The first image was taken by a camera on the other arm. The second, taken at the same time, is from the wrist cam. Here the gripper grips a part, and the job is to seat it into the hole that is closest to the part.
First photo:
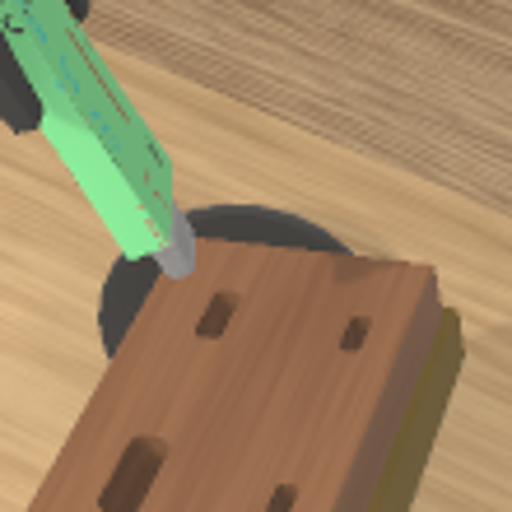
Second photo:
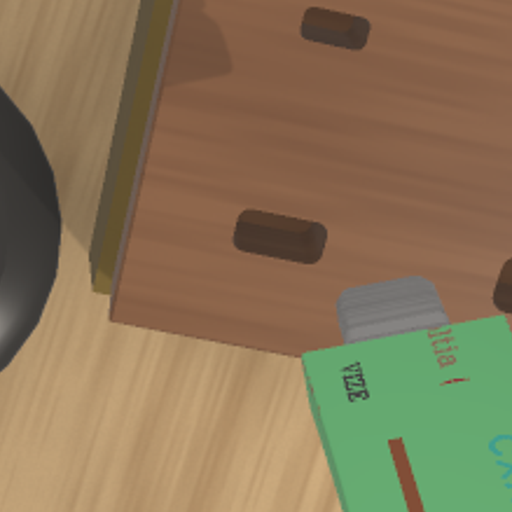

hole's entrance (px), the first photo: [218, 314]
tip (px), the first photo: [183, 257]
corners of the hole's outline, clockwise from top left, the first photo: [216, 289], [243, 293], [220, 339], [191, 335]
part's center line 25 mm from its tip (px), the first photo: [120, 164]
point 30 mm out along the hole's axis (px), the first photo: [180, 210]
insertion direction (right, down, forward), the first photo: [0.23, 0.61, 0.76]
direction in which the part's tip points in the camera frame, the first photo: [0.41, 0.57, 0.71]
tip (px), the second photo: [383, 297]
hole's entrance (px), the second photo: [280, 237]
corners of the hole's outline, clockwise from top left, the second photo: [240, 206], [330, 225], [318, 266], [229, 248]
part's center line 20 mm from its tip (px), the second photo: [418, 398]
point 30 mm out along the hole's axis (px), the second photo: [302, 322]
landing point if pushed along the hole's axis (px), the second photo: [351, 222]
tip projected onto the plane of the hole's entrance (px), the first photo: [218, 350]

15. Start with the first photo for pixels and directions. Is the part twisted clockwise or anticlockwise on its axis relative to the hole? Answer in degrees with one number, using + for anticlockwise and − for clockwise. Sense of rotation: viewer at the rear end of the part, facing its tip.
23.9

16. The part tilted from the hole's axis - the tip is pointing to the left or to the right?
right

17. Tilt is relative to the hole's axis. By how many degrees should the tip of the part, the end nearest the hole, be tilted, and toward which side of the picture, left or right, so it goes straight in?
10.8° to the left

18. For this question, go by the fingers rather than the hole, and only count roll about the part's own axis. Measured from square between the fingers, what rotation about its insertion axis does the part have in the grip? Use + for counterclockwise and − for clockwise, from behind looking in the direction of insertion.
10.4°

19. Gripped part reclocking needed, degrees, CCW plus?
-10.4°

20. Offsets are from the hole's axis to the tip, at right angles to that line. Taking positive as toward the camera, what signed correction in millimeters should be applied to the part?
-10.3 mm

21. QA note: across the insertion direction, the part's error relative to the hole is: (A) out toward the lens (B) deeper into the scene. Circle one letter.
A

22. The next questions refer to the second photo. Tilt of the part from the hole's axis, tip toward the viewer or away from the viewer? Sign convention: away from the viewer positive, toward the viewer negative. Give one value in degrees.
-11.1

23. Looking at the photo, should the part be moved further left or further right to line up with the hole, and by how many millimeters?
Further left, 10.5 mm

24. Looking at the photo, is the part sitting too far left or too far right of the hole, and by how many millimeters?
Too far right, 10.5 mm
